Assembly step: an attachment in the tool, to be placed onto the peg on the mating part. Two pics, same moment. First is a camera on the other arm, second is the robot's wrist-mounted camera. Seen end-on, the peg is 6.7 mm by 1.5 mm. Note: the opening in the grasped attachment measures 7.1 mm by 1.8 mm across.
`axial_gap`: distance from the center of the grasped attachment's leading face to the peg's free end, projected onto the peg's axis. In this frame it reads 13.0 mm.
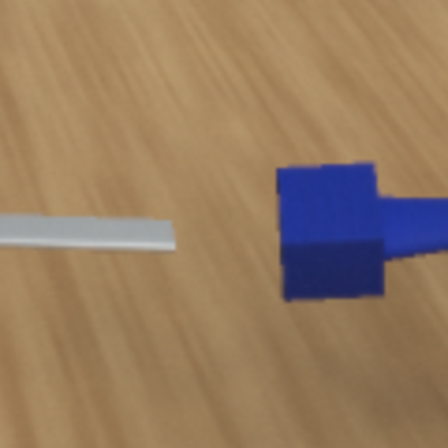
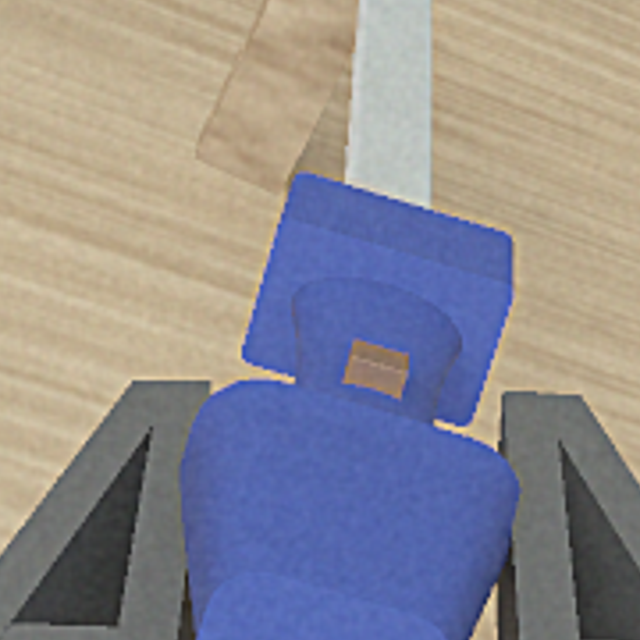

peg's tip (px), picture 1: (172, 236)
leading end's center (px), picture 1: (279, 234)
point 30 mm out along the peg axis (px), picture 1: (413, 244)
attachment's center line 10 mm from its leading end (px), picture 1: (361, 229)
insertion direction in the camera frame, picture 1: [-0.99, -0.03, -0.11]
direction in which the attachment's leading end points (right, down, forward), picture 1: [-1.00, 0.05, 0.07]
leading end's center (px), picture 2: (385, 269)
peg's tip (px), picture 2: (388, 201)
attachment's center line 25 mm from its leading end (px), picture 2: (365, 393)
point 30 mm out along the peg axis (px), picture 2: (380, 419)
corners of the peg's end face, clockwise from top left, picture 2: (350, 174), (434, 211), (425, 228), (341, 191)
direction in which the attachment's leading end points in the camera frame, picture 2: [0.04, -0.34, 0.94]
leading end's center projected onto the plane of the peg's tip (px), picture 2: (388, 184)
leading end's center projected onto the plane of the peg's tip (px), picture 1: (173, 230)
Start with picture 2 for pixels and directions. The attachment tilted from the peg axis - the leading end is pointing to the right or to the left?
right
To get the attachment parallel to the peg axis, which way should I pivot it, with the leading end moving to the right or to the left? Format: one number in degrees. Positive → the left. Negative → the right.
2
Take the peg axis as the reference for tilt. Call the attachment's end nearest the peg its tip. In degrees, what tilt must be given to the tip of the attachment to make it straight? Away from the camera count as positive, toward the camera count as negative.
-11°
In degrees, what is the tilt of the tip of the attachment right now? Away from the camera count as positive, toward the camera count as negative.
+11°
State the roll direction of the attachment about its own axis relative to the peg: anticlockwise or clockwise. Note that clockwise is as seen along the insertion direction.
anticlockwise
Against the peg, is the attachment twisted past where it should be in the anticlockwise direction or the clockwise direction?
anticlockwise
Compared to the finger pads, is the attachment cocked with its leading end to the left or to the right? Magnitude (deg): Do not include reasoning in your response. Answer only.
3 degrees right
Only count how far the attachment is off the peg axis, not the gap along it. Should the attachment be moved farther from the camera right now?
Yes
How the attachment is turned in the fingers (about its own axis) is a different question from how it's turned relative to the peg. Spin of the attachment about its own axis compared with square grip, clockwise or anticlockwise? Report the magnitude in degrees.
15 degrees clockwise
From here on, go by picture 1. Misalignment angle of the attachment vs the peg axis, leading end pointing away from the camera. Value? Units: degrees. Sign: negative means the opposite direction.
10
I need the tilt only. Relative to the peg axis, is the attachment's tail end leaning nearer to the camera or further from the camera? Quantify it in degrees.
10 degrees nearer
